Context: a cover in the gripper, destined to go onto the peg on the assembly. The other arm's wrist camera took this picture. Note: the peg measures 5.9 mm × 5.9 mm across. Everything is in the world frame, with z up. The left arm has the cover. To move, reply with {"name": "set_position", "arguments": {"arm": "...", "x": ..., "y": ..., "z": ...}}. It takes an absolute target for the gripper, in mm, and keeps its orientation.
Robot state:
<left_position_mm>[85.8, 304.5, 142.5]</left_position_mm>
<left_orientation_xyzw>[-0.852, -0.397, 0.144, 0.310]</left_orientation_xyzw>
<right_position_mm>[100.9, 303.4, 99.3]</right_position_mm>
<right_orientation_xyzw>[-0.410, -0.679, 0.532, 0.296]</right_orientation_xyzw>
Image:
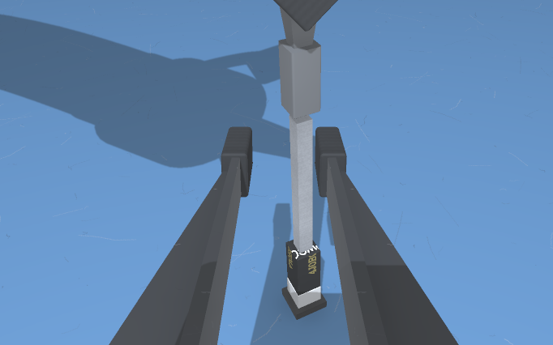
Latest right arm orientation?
[-0.410, -0.679, 0.532, 0.296]

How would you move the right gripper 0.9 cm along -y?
{"name": "set_position", "arguments": {"arm": "right", "x": 100.9, "y": 294.4, "z": 99.3}}

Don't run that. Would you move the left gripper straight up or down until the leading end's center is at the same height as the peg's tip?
{"name": "set_position", "arguments": {"arm": "left", "x": 85.8, "y": 304.5, "z": 138.7}}
